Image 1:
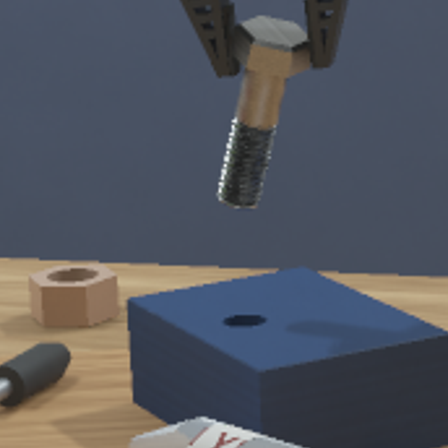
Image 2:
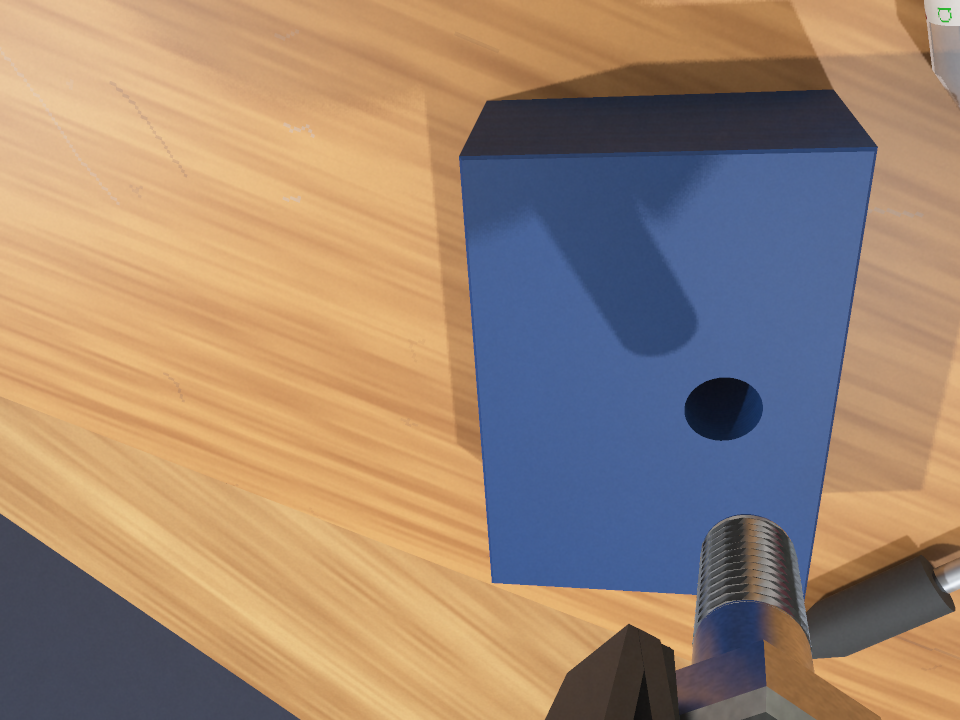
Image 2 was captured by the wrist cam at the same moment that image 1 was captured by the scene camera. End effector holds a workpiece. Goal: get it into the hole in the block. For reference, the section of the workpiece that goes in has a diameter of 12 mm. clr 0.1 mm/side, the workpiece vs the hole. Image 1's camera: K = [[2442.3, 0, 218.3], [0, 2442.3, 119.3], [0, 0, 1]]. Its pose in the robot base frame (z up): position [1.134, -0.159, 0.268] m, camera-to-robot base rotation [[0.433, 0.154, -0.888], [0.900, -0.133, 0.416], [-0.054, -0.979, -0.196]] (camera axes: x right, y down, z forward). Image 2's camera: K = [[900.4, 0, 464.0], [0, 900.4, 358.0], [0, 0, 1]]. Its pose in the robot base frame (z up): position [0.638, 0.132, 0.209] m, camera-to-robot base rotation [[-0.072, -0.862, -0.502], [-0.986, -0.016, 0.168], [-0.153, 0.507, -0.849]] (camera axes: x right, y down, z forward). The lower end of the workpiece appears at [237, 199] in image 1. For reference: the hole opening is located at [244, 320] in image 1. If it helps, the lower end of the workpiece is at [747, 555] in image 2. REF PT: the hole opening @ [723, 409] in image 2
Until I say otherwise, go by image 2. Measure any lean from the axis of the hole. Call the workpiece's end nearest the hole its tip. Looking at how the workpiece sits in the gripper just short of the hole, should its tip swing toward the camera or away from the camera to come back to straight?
Its tip should swing 20° toward the camera.
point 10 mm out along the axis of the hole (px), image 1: [242, 285]
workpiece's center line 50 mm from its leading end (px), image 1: [275, 32]
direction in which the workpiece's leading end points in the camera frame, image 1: [-0.19, 0.89, 0.42]
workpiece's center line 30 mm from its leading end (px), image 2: [752, 679]
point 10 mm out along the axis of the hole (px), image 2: [729, 446]
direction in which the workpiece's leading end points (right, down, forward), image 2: [0.28, -0.20, 0.94]
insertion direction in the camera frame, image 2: [0.15, -0.51, 0.85]
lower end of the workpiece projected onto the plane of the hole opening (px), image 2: [723, 409]
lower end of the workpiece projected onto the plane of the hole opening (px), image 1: [244, 320]

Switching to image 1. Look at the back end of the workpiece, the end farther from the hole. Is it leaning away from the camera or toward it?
Toward it
